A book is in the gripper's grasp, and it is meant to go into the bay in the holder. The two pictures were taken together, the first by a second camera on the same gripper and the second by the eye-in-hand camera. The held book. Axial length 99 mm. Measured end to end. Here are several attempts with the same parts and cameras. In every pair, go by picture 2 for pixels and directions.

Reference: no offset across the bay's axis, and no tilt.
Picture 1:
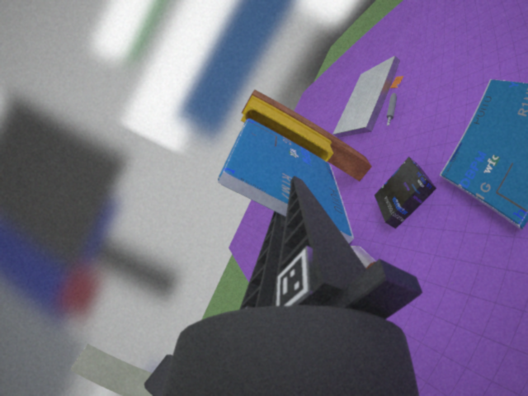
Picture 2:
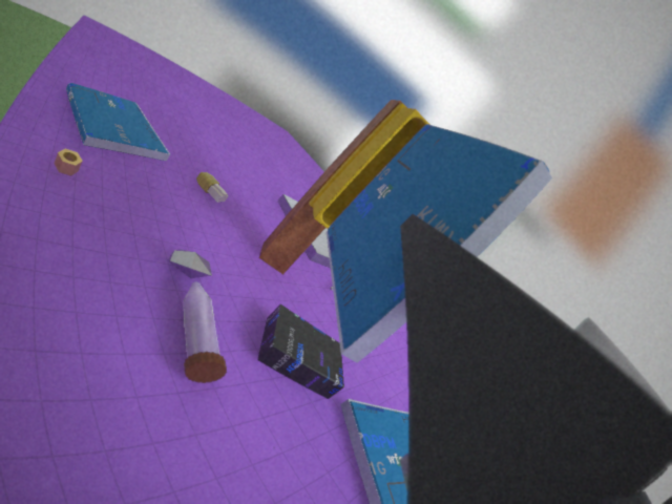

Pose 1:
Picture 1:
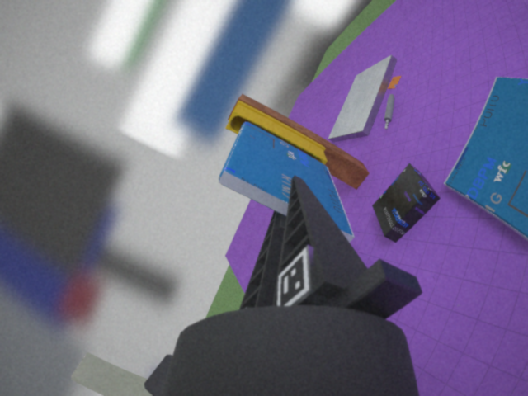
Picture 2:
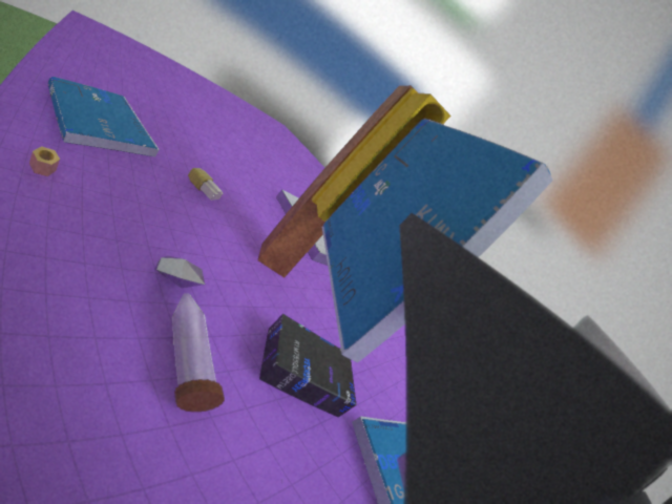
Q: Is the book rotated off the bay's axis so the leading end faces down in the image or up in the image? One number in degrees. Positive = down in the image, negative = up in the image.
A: -1
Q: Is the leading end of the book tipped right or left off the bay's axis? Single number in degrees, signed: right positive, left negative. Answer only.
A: -1
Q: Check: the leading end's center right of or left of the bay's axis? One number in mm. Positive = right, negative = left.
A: -4.3
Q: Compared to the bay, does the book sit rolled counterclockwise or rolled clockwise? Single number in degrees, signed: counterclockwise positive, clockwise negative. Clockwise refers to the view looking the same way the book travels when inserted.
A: -1
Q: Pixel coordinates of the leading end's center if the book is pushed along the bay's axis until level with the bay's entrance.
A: (377, 176)

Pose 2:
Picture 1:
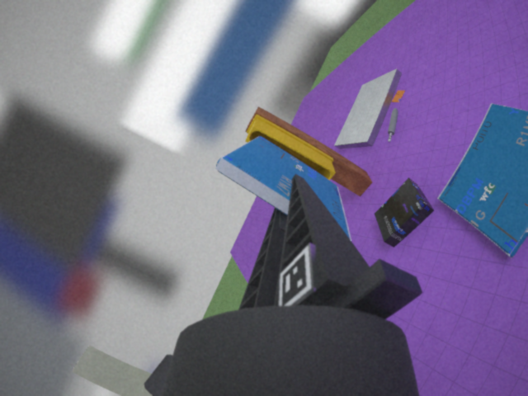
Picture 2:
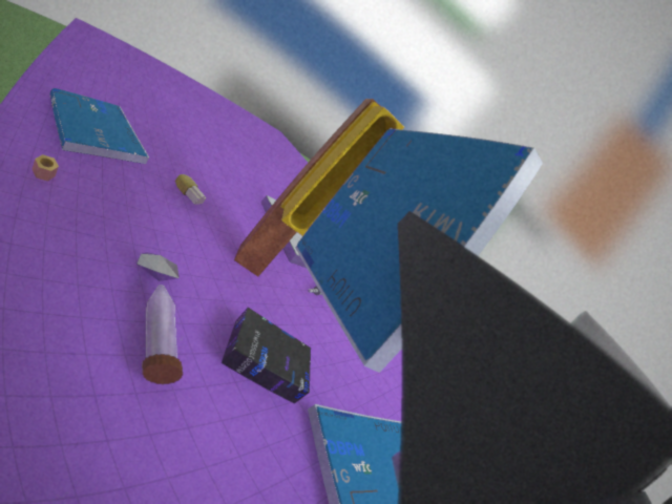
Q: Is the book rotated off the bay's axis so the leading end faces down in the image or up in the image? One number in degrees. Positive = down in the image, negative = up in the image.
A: 4
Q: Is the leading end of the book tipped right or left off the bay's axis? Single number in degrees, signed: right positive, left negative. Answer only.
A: -14
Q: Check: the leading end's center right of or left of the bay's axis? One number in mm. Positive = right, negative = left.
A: 1.6
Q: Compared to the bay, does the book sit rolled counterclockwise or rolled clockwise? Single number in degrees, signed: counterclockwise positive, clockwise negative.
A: 0
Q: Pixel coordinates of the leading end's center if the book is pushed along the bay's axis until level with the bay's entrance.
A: (344, 180)

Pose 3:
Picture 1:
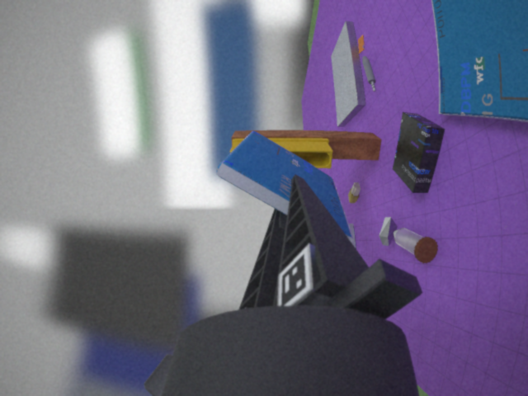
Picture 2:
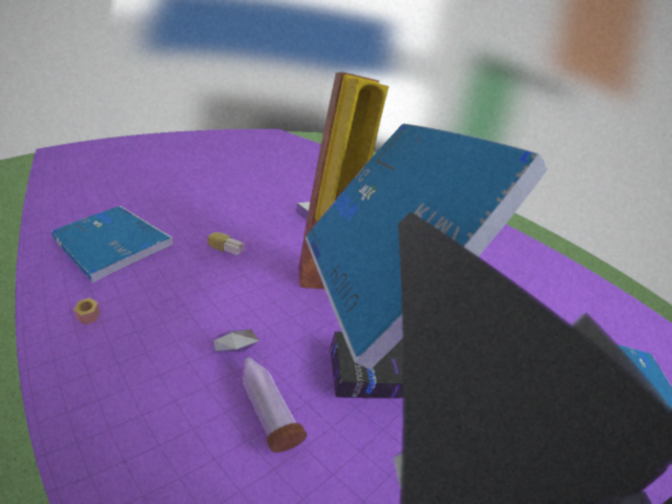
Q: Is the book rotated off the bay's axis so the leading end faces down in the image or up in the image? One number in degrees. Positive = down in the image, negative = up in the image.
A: 4
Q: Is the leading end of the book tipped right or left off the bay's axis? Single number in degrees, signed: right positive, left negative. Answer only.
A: -5
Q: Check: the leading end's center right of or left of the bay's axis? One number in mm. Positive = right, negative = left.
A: 1.6
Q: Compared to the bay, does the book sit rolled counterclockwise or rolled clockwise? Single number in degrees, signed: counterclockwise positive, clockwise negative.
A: -30
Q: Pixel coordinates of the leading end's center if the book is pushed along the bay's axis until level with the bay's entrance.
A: (357, 180)
